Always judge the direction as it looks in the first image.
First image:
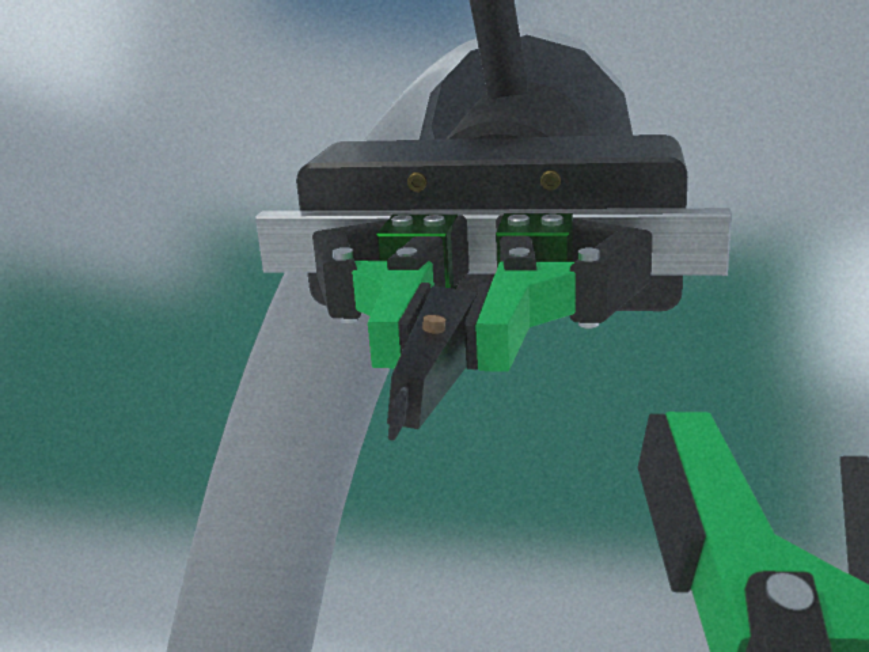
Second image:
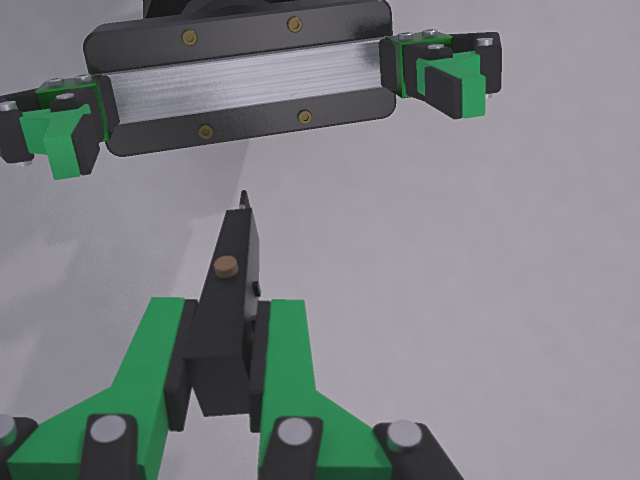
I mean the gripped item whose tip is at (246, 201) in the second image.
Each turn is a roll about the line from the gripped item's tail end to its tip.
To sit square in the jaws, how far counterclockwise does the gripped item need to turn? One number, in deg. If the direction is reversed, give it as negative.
+9
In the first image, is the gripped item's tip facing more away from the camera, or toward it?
toward
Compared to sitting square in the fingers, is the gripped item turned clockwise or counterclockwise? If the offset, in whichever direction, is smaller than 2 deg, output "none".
clockwise
